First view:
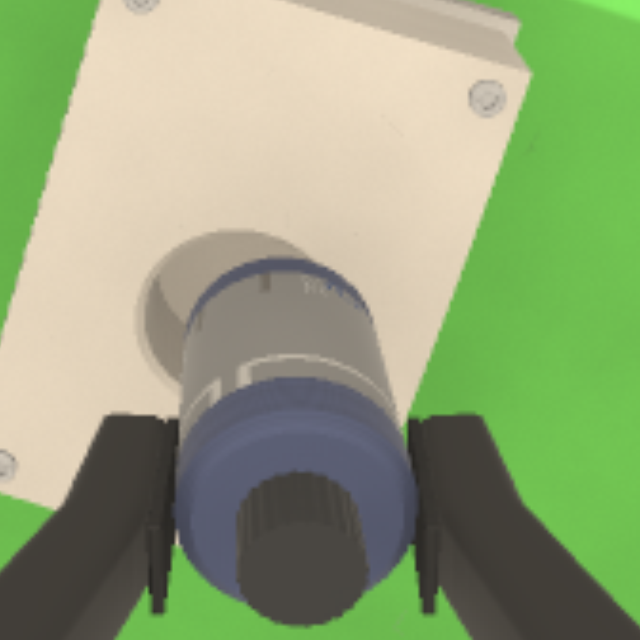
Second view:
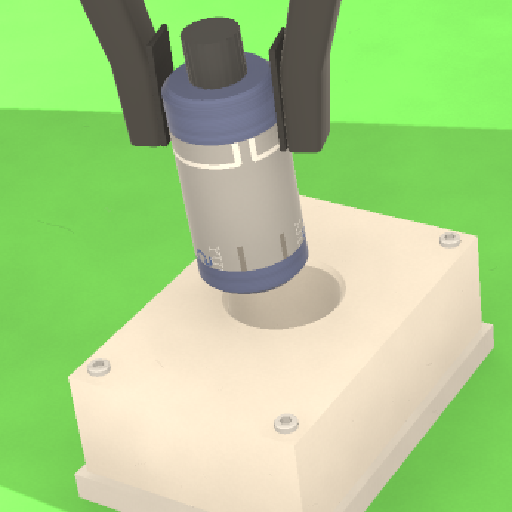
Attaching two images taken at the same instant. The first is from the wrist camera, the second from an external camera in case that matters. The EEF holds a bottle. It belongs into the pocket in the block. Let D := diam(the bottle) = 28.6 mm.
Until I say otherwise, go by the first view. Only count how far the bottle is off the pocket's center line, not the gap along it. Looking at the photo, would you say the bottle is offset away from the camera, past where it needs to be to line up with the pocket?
No
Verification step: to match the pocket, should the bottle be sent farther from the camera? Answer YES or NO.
YES
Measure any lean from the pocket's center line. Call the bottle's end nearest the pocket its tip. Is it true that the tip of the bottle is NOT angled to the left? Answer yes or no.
no
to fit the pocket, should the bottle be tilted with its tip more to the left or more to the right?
right
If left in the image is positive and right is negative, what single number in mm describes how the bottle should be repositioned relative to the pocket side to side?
+6.5 mm
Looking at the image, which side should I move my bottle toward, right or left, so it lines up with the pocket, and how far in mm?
Left, 6.5 mm
